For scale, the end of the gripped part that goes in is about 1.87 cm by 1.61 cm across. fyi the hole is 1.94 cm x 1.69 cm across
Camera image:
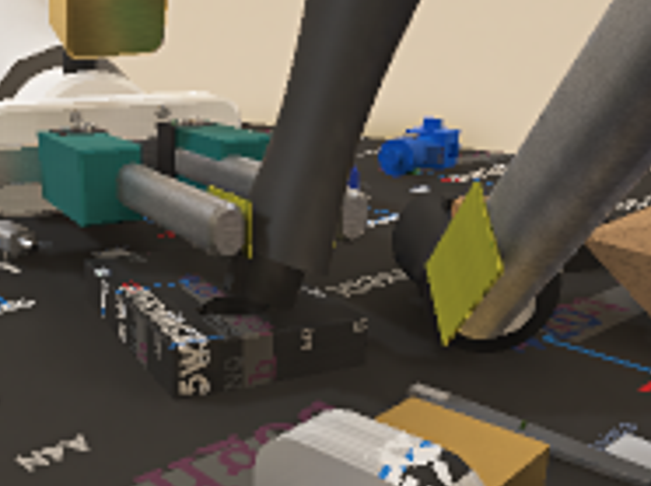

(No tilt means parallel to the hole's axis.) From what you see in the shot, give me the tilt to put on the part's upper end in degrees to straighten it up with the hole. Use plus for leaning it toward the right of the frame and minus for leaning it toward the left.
-17°
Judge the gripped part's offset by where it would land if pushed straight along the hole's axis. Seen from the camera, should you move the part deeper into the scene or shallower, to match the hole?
Deeper
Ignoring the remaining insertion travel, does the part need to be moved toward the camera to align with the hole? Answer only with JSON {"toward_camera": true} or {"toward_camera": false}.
{"toward_camera": false}
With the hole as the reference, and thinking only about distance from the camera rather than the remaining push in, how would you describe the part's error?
Closer to the camera than the target
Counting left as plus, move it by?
7 mm
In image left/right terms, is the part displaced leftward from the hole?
No
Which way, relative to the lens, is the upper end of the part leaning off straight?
Away from the lens
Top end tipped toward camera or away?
away
